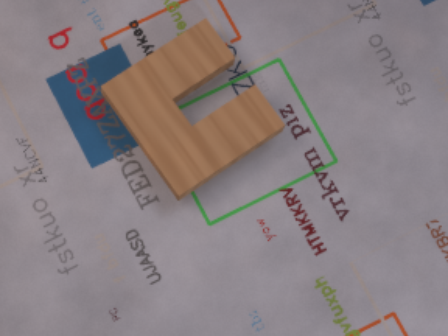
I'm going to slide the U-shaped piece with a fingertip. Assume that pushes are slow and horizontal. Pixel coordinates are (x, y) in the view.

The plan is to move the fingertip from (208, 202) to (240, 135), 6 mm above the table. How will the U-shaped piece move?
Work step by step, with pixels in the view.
In the view, it goes mostly up.
The center of mass is at (188, 111).
The push's line passes right of the center of mass.
Pushing up, right of the center of mass, turns it counterclockwise.
Answer: It slides, and turns counterclockwise by about 20° (seen from above).
